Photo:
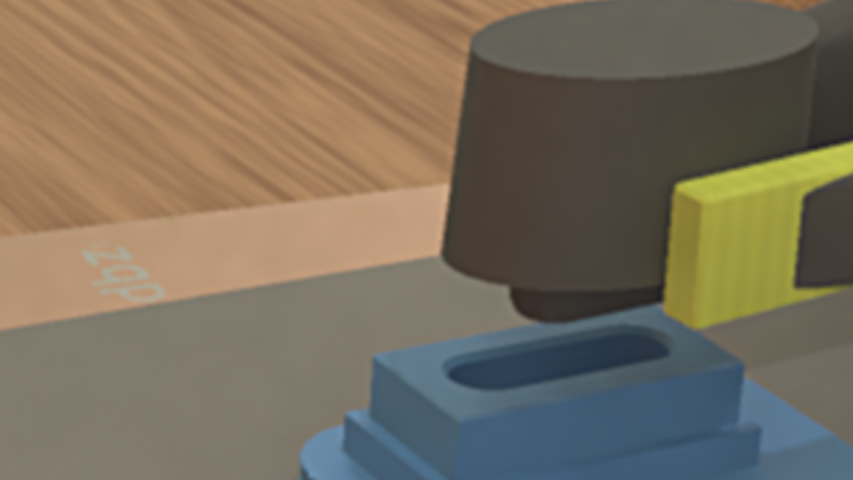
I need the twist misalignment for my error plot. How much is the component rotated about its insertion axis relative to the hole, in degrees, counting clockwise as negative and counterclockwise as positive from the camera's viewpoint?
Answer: 5°
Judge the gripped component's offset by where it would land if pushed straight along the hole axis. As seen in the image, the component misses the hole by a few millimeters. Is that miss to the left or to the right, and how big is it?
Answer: To the right, 5 mm
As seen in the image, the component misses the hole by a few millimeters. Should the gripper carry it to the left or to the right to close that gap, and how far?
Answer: To the left, 5 mm
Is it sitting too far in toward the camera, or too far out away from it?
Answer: Too far in toward the camera
